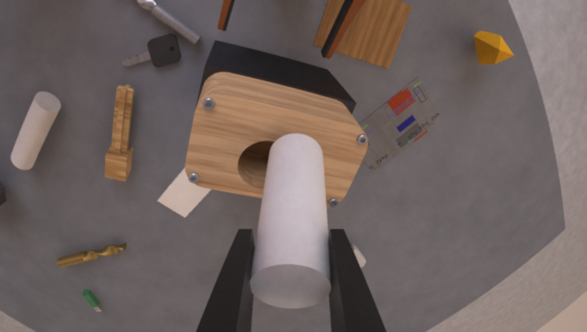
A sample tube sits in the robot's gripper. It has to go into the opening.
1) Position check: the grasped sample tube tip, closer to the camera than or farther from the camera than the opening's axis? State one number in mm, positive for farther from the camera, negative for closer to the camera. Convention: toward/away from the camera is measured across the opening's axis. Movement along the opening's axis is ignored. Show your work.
Tip at (296, 155), opening at (266, 165)
Gap along the axis ≈ 7.4 mm
Pushed straight in, it lands at (293, 147)
Its miss has a component of 11.9 px closer to the camera
Scale that way ≈ 1.74 px/mm
Offset = 11.9 / 1.74 = 6.8 mm
Answer: -6.8
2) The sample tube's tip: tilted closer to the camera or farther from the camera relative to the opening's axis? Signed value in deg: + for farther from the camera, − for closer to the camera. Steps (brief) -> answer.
If it were straight, the sample tube would be seen about 32° from end-on
It's seen about 34° from end-on
Its tail end leans 34 - 32 = 2° farther from the camera, so its tip points closer to the camera
Answer: -2
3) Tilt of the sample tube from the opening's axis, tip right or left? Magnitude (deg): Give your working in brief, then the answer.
Tip at (296, 155)
50 mm back along its center line: (292, 234)
If it were straight, that would be at (317, 227)
The difference has a component of 25.8 px left
At about 2.86 px/mm, that's 25.8 / 2.86 = 9.0 mm
Its tail end leans asin(9.0 / 50) = 10° that way, so its tip points right
Answer: right, 10°
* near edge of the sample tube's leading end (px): (292, 134)
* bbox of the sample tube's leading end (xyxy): [272, 134, 319, 174]
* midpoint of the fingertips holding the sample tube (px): (291, 245)
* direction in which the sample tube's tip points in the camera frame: [0.04, -0.59, 0.81]
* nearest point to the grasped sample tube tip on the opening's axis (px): (267, 174)
